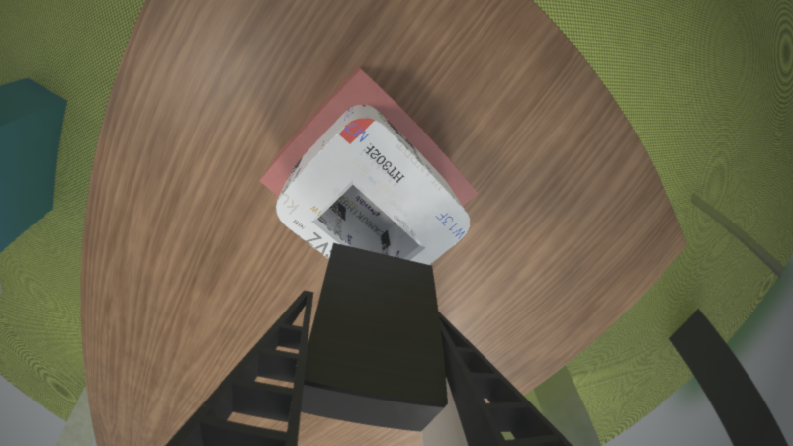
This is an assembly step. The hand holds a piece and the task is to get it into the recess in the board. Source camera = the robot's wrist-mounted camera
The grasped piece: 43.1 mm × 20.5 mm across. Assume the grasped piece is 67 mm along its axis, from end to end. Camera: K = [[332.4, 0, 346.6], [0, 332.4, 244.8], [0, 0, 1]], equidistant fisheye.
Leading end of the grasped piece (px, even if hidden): (377, 271)
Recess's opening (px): (370, 234)
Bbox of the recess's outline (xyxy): [316, 186, 420, 276]
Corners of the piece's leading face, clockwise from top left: (335, 243), (429, 265), (415, 295), (328, 276)
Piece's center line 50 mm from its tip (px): (371, 367)
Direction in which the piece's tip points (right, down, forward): [0.11, -0.57, 0.81]
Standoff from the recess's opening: 21.9 mm
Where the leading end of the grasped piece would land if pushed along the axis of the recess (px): (374, 244)
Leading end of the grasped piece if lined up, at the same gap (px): (372, 260)
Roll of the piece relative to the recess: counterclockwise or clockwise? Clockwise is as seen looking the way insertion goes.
Counterclockwise
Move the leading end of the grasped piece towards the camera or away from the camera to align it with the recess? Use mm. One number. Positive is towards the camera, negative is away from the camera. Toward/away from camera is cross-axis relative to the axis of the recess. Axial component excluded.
5.8
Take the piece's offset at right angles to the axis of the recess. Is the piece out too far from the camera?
Yes
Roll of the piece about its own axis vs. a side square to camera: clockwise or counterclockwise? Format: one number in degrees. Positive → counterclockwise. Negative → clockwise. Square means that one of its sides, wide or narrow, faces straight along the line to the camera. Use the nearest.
-12
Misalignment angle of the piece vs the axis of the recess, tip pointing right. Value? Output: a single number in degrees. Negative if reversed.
6
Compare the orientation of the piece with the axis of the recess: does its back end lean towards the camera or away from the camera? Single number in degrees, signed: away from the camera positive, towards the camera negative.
2
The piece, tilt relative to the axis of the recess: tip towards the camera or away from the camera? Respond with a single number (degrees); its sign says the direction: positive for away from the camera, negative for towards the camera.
-2
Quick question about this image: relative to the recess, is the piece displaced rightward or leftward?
It's displaced rightward.
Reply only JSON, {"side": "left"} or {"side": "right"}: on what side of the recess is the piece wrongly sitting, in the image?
{"side": "right"}
